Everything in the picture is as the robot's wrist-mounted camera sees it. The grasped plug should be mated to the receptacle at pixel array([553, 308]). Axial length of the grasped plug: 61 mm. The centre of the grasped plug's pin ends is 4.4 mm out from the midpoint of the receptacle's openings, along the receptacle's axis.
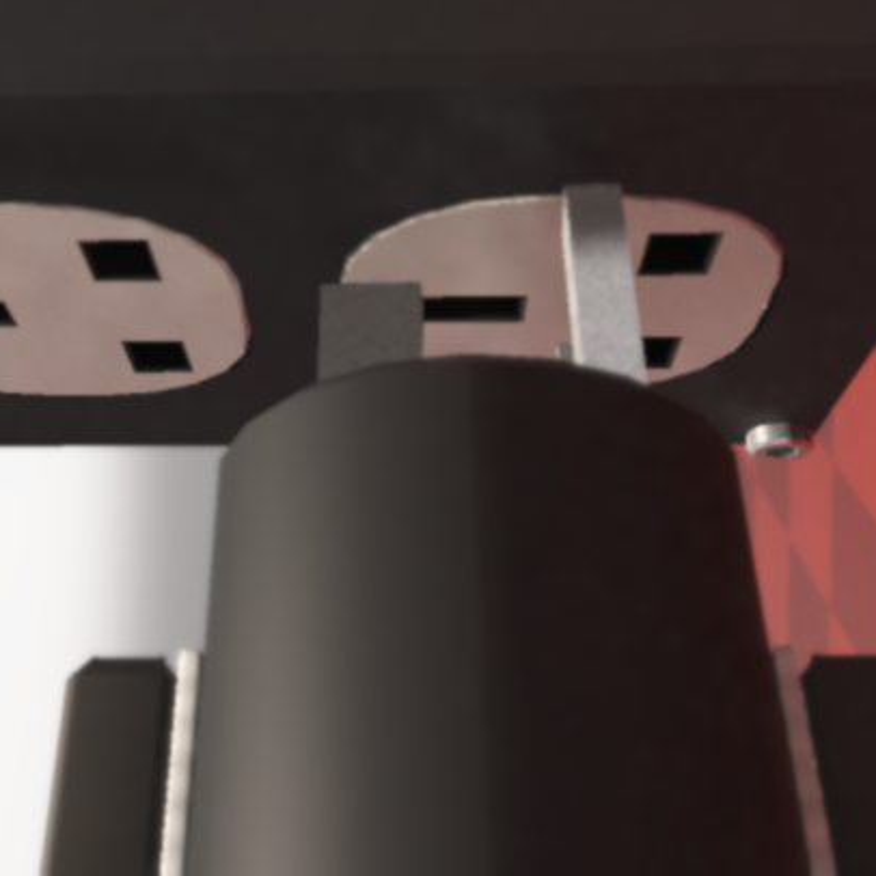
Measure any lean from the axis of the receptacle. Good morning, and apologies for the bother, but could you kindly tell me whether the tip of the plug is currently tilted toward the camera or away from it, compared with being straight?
Away
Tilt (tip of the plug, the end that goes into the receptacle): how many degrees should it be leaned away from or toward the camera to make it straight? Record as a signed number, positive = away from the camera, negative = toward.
-9.0°
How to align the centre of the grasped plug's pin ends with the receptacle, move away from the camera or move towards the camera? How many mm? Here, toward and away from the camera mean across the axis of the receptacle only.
away, 15 mm
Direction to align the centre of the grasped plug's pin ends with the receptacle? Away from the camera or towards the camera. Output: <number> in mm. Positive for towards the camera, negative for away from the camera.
-15
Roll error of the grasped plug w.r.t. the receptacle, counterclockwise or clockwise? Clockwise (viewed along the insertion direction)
counterclockwise
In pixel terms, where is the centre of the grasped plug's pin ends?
(465, 289)
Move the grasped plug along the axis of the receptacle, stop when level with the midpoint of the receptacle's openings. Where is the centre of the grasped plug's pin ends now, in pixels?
(463, 240)
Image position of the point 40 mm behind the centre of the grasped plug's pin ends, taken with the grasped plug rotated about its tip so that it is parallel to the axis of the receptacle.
(491, 853)
